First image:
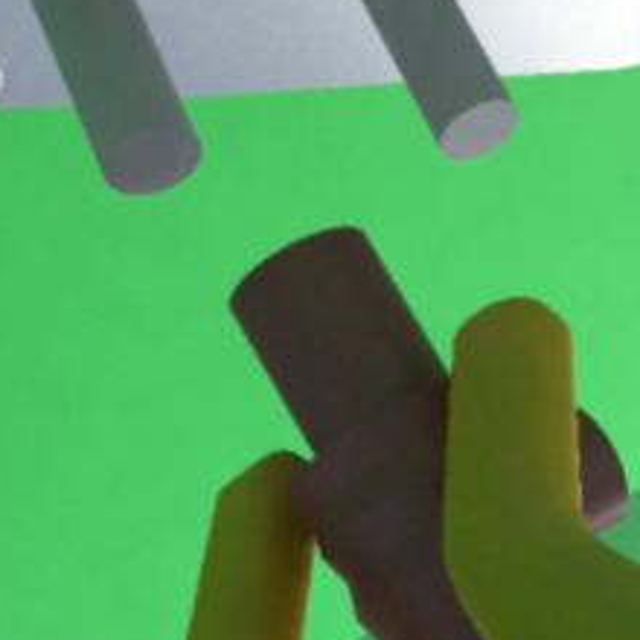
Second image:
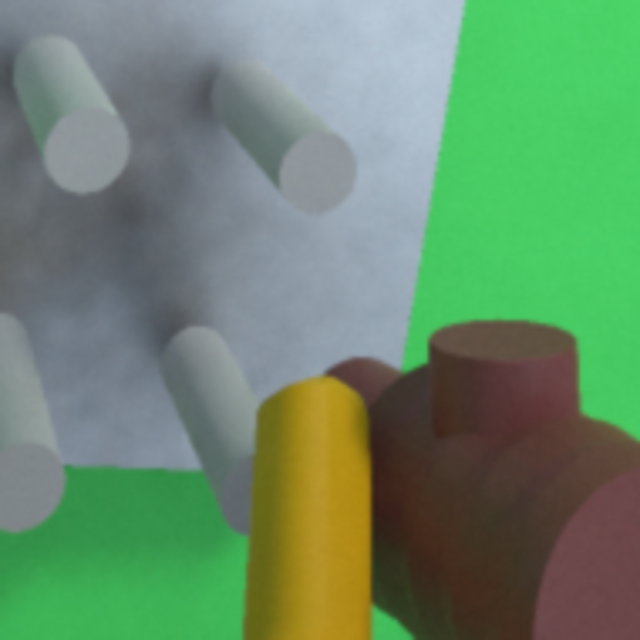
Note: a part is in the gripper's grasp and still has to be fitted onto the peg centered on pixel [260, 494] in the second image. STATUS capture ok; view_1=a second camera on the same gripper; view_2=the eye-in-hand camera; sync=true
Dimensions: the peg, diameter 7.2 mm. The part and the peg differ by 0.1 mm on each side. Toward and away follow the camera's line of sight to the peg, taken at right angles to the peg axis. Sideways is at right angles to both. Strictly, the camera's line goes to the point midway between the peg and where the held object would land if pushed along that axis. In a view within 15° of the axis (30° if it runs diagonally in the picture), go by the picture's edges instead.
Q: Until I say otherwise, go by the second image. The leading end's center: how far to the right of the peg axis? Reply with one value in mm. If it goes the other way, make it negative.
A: +9.1
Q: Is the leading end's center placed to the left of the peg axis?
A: No
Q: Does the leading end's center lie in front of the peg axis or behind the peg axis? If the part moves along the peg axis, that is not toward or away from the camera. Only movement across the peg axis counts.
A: In front
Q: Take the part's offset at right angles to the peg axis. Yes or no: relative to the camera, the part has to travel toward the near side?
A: No
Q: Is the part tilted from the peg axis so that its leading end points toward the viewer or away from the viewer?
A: Away
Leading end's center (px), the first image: (296, 268)
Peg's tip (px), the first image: (153, 162)
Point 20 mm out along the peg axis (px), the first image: (254, 397)
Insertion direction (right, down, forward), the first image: [-0.43, -0.84, 0.33]
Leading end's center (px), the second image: (353, 431)
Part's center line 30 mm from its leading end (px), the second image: (566, 566)
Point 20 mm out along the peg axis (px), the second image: (330, 635)
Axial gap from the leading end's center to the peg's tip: 7.8 mm
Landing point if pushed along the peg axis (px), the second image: (325, 389)
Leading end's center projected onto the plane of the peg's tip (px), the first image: (259, 188)
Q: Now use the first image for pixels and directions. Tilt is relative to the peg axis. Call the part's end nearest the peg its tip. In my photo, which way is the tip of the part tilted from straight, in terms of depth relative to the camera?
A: Toward the camera
